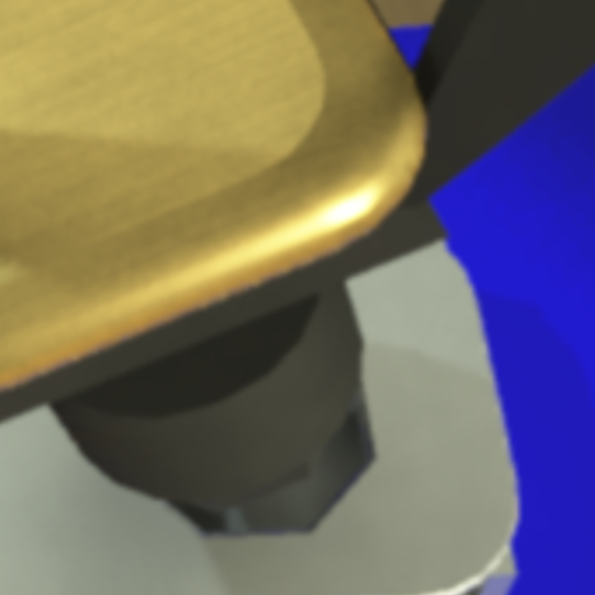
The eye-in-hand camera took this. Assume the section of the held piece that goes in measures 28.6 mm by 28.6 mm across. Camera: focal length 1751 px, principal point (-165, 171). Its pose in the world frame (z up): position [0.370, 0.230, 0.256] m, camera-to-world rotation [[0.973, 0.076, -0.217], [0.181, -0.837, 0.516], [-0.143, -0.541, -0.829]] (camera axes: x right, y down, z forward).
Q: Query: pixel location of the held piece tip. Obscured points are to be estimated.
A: (224, 400)
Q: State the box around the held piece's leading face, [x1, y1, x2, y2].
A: [113, 300, 339, 507]
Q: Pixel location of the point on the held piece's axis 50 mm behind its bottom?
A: (125, 200)
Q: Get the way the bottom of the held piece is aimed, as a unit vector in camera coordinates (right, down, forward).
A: [0.37, 0.51, 0.77]
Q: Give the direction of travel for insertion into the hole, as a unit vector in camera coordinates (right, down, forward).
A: [0.14, 0.54, 0.83]
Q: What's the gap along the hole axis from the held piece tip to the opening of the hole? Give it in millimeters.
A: 5.1 mm
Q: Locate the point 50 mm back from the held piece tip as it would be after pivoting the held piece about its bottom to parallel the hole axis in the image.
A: (244, 187)
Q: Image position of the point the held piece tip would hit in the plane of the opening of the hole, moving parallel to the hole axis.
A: (222, 418)
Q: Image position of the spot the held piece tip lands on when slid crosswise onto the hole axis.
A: (243, 400)
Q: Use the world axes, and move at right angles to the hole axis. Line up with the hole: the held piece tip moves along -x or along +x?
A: +x
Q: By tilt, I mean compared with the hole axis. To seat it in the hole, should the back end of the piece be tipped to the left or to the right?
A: right
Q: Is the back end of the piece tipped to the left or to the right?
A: left
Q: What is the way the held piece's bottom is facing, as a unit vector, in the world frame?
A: [0.24, 0.04, -0.97]
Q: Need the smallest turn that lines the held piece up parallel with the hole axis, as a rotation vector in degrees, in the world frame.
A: [-2, 14, 0]
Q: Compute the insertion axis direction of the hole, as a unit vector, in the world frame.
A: [0.00, 0.00, -1.00]
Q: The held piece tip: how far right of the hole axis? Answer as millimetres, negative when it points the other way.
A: -2.3
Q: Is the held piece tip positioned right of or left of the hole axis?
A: left
